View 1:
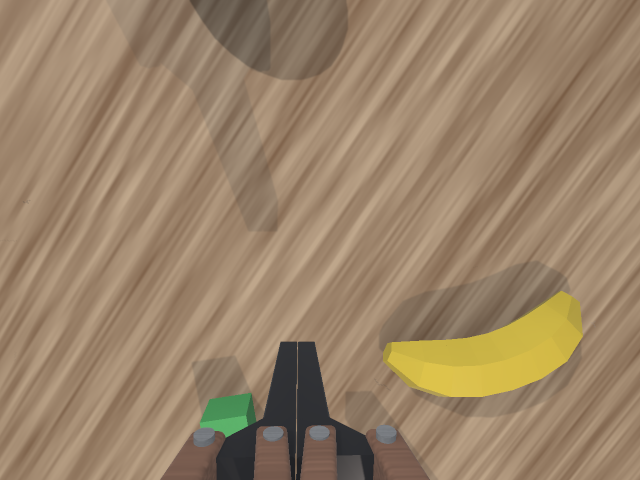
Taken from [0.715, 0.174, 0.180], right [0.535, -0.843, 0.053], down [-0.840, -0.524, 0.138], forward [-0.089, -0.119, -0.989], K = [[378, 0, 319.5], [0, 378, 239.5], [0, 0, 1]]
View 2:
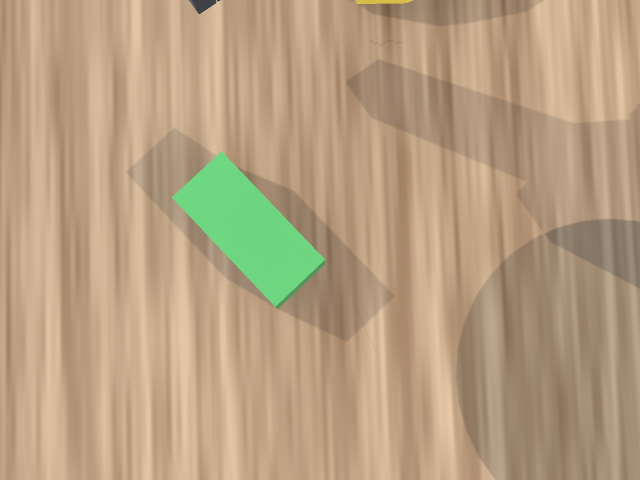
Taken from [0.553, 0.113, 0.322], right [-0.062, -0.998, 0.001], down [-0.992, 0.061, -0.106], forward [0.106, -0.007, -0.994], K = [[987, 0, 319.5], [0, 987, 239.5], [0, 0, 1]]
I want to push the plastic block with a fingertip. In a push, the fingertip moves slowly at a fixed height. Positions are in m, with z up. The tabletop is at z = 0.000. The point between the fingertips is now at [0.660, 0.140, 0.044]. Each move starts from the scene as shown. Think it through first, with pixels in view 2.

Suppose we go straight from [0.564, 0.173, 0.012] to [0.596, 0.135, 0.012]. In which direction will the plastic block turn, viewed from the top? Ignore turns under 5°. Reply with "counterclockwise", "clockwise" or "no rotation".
Center of mass: [250, 232]
Path: [127, 321] to [241, 214]
Looking along the push, its line passes 0.006 m left of the center of mass.
Pushing on the left turns it clockwise.
Answer: clockwise

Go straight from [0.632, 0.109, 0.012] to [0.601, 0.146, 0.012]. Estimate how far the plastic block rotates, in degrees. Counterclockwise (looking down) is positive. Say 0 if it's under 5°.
Center of mass: [250, 232]
Path: [317, 98] to [207, 200]
Looking along the push, its line passes 0.016 m right of the center of mass.
Pushing on the right turns it counterclockwise.
Answer: 41

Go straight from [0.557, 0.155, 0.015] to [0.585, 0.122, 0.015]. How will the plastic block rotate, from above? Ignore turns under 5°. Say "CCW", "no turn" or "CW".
Center of mass: [250, 232]
Path: [182, 340] to [284, 244]
Looking along the push, its line passes 0.011 m right of the center of mass.
Pushing on the right turns it counterclockwise.
Answer: CCW

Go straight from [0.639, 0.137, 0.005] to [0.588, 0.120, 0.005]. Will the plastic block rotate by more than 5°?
Center of mass: [250, 232]
Path: [230, 87] to [289, 237]
Looking along the push, its line passes 0.011 m left of the center of mass.
Pushing on the left turns it clockwise.
Answer: Yes.

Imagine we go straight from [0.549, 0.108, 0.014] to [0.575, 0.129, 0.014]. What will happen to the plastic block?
Center of mass: [250, 232]
Path: [337, 358] to [262, 279]
Looking along the push, its line passes 0.008 m left of the center of mass.
Pushing on the left turns it clockwise.
Answer: It slides, and turns clockwise by about 10° (seen from above).

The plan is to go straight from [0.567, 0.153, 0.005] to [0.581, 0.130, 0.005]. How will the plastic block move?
Center of mass: [250, 232]
Path: [192, 309] to [262, 262]
Looking along the push, its line passes 0.010 m right of the center of mass.
Pushing on the right turns it counterclockwise.
Answer: It slides, and turns counterclockwise by about 25° (seen from above).
